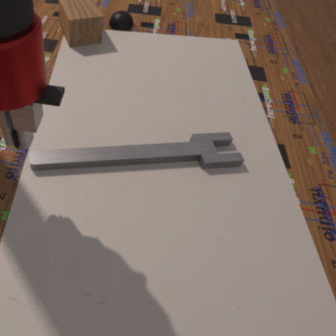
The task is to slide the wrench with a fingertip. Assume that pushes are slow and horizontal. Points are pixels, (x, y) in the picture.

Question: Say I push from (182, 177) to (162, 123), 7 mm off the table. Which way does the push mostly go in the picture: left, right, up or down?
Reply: up

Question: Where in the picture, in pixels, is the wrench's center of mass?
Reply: (144, 154)

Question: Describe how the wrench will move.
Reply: It slides, and turns counterclockwise by about 30° (seen from above).
